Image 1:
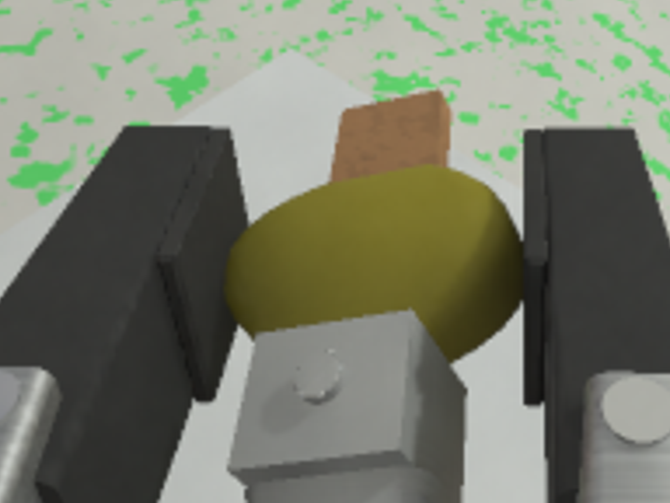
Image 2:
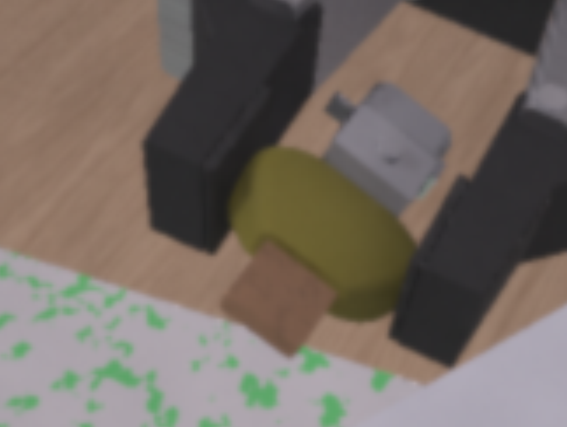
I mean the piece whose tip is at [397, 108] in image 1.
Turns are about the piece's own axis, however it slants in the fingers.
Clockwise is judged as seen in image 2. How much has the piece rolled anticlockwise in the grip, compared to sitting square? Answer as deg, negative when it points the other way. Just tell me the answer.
-16.9

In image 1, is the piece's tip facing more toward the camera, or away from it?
away
